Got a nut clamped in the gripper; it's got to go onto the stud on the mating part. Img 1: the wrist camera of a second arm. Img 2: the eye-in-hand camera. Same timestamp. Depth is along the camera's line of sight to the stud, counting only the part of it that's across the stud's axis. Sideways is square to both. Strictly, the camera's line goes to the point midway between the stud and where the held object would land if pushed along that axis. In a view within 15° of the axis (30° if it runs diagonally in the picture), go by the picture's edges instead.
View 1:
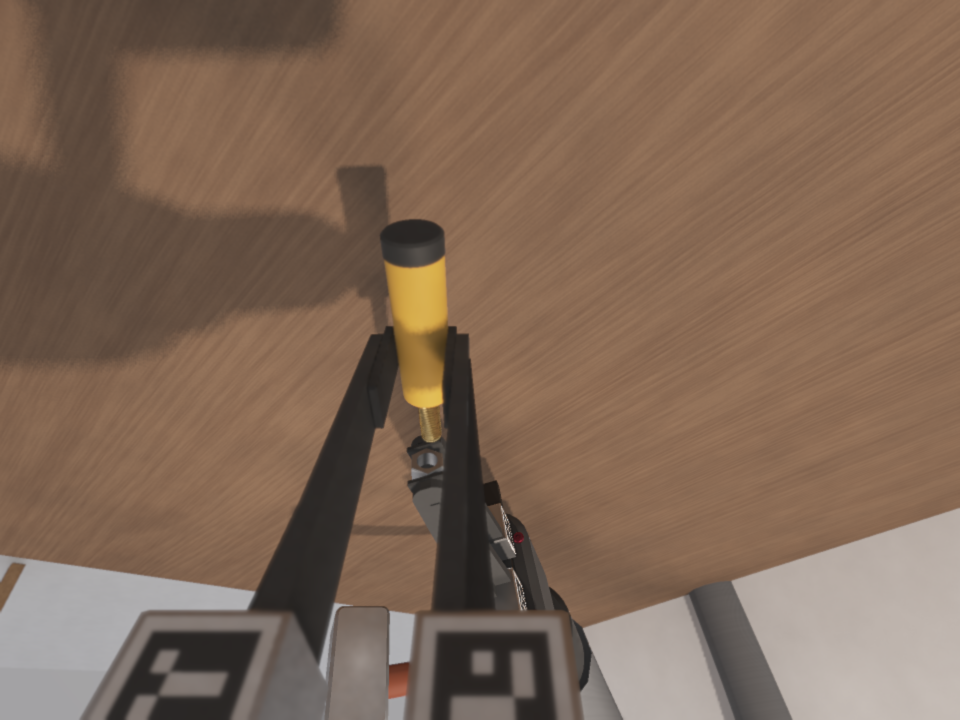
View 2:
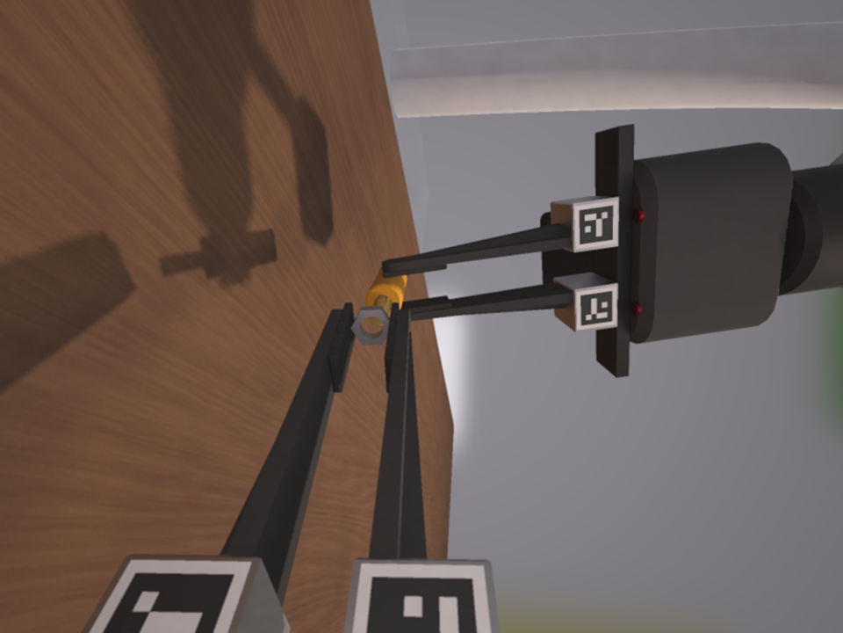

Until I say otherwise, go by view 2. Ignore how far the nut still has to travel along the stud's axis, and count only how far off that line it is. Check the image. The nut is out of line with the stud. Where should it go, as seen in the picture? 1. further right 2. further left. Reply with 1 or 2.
1
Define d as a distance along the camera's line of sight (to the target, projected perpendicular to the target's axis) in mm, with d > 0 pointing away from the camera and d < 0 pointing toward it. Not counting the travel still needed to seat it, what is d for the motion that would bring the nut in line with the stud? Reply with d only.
1.9
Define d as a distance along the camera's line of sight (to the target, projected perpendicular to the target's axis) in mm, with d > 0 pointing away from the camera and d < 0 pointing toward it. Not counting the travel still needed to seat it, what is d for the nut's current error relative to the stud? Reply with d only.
-1.9
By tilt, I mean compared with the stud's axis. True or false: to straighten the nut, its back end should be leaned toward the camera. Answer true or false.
false
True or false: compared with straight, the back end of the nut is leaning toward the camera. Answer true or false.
true
